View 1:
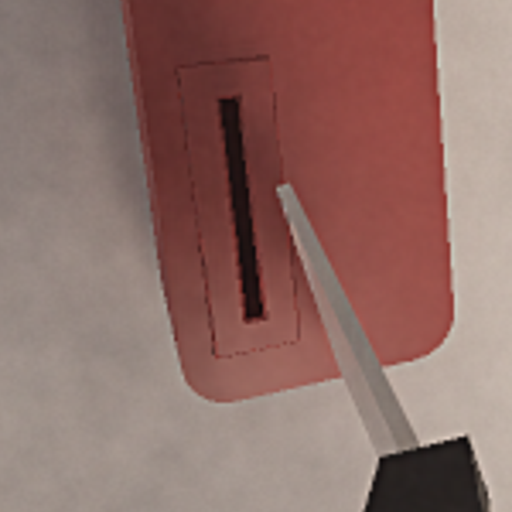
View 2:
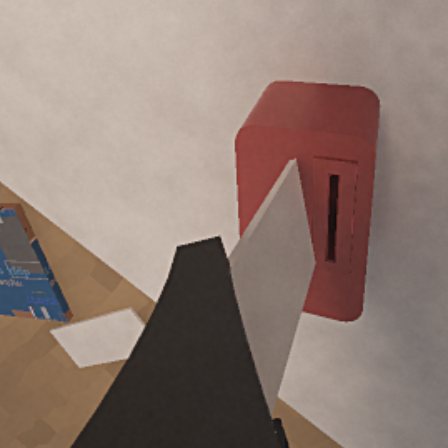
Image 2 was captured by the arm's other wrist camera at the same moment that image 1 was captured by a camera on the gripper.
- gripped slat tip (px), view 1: [315, 280]
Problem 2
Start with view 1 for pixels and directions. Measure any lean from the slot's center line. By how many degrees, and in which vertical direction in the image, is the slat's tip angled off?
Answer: 13° up
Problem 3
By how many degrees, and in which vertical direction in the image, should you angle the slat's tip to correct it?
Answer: 13° down
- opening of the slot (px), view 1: [242, 212]
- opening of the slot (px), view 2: [332, 220]
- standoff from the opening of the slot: 12.0 mm
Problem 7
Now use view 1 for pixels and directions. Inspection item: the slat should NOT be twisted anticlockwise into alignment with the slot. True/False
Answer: True
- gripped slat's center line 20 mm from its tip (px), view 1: [346, 346]
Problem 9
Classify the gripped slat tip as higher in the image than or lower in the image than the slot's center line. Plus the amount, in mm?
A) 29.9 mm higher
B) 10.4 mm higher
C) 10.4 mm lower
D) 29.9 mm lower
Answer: C
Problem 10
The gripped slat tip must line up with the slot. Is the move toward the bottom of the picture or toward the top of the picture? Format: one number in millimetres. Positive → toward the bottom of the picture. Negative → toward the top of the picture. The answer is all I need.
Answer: -10.4
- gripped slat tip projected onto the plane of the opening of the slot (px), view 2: [308, 193]
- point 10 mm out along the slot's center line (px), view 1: [251, 227]
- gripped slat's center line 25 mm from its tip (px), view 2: [290, 243]
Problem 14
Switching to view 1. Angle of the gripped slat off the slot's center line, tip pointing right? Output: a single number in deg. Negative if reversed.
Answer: -1
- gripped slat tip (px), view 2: [303, 211]
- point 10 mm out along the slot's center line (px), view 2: [329, 236]
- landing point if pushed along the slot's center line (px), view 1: [301, 259]
